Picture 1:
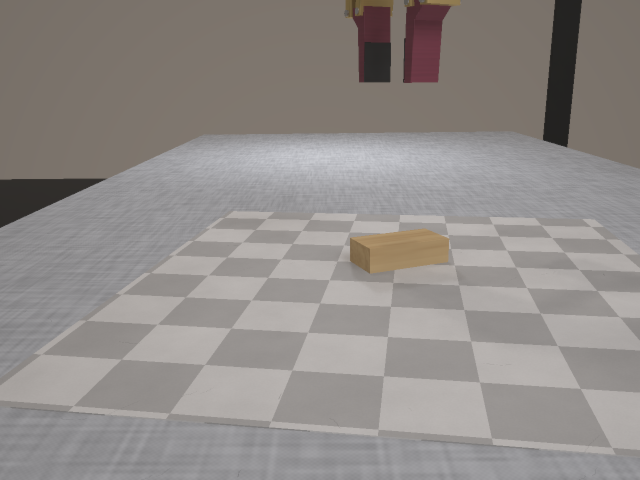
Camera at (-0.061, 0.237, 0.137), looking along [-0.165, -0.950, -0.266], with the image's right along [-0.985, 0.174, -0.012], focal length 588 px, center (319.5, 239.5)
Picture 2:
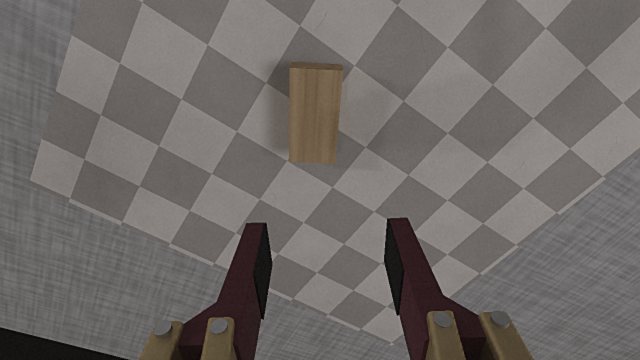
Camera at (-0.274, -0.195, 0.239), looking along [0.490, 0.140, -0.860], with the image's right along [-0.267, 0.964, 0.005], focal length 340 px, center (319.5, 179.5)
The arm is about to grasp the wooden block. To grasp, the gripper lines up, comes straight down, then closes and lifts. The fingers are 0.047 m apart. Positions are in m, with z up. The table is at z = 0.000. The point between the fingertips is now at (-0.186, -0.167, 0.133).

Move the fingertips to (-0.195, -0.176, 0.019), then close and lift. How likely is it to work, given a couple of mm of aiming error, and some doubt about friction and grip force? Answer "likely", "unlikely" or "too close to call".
too close to call
